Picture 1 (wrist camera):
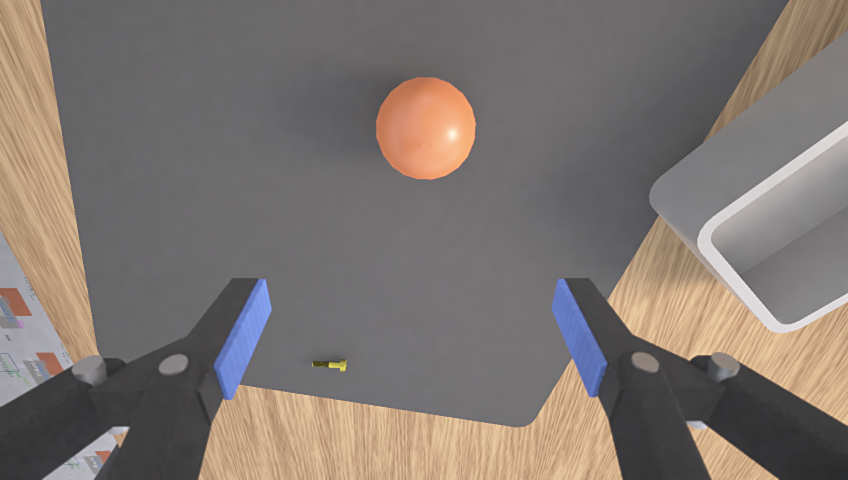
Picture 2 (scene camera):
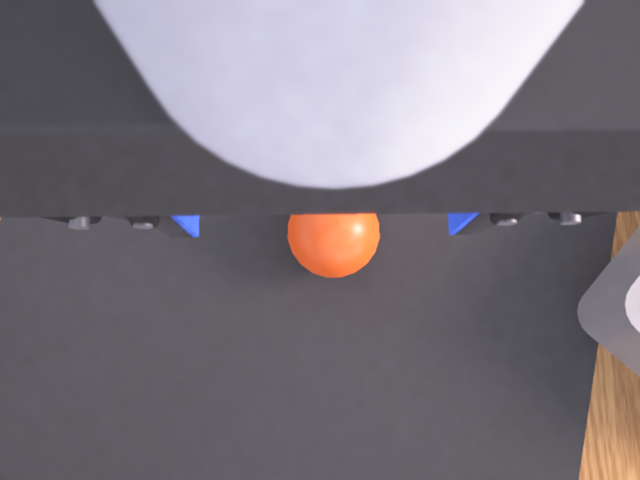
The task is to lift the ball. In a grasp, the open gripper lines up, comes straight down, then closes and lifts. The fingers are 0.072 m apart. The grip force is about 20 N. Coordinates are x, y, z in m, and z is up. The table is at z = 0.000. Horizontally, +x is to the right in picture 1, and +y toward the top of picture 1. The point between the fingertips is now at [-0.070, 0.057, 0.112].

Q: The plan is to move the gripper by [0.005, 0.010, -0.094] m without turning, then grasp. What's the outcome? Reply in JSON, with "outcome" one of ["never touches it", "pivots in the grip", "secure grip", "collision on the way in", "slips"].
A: {"outcome": "secure grip"}

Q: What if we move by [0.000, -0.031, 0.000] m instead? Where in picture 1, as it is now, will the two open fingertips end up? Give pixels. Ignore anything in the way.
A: [288, 378] and [537, 377]

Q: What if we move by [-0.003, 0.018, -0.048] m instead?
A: [292, 158] and [512, 160]

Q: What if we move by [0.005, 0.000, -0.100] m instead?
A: [344, 157] and [503, 158]

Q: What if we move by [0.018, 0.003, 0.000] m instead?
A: [341, 283] and [628, 283]
